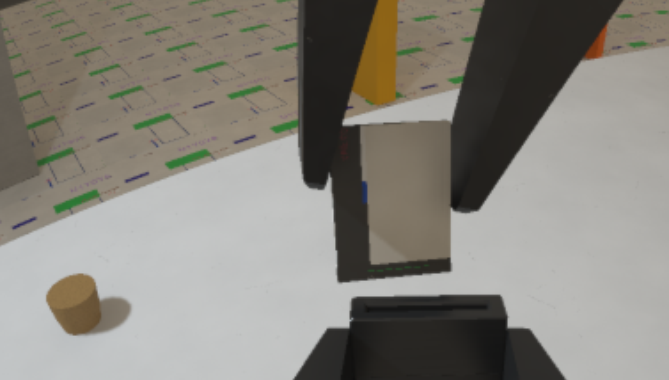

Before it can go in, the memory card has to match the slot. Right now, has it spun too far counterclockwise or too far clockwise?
counterclockwise
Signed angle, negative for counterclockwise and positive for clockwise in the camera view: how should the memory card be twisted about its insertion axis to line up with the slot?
10°
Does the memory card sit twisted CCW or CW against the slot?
It sits twisted 10° CCW.
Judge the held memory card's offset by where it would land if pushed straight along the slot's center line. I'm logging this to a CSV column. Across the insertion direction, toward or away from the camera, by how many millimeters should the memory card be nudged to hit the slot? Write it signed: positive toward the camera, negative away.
7
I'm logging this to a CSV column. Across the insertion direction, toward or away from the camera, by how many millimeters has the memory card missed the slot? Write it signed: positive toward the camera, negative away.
-7
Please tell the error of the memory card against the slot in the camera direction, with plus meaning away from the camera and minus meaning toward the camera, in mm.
+7 mm
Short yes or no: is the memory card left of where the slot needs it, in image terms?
Yes
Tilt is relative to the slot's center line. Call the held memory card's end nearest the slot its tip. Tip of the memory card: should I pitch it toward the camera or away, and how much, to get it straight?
Away, 8°
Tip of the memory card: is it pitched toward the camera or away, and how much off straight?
Toward, 8°
